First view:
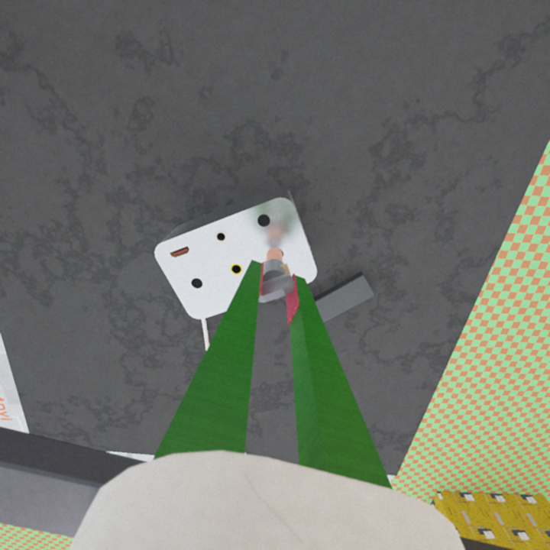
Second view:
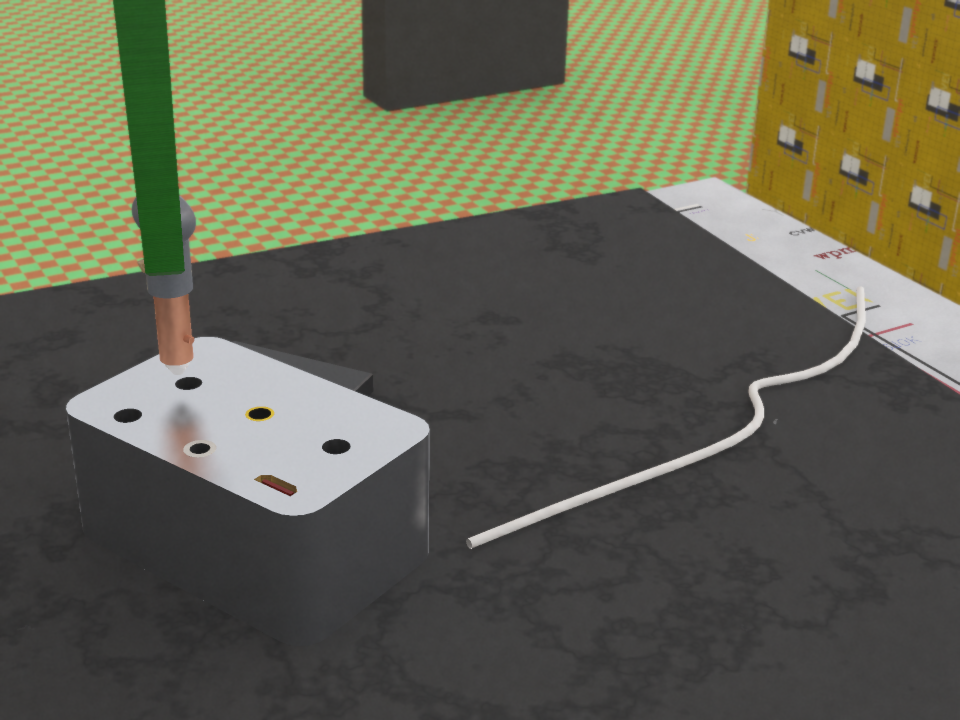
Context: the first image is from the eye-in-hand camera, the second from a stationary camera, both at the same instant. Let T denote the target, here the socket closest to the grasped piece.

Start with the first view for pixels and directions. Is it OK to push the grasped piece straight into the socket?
No. Shift the grasped piece 2.1 mm right and 4.0 mm farther from the camera. Then push it straight in.
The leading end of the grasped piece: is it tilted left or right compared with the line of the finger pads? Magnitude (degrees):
0°
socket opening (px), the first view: (277, 254)
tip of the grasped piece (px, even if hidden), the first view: (274, 252)
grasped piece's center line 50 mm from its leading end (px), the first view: (274, 284)
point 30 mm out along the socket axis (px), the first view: (277, 271)
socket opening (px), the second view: (188, 383)
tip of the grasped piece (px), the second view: (178, 372)
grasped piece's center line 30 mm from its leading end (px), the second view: (170, 288)
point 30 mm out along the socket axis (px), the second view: (181, 300)
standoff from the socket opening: 6.1 mm
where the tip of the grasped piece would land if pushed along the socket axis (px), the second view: (179, 389)
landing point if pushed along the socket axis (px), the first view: (274, 249)
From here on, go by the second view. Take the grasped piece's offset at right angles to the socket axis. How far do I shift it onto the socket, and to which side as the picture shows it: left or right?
3.0 mm to the right
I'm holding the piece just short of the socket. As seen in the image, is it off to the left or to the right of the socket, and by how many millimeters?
To the left, 3.0 mm
